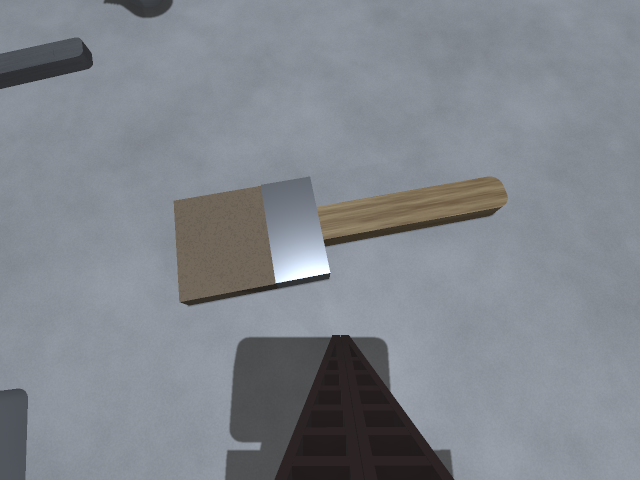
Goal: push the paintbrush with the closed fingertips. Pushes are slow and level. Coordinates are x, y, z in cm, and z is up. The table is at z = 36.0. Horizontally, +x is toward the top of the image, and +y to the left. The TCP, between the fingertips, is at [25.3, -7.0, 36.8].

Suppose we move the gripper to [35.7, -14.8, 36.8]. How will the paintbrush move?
It slides, and turns counterclockwise by about 20° (seen from above).

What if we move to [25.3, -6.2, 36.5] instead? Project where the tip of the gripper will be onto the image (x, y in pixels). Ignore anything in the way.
[320, 347]
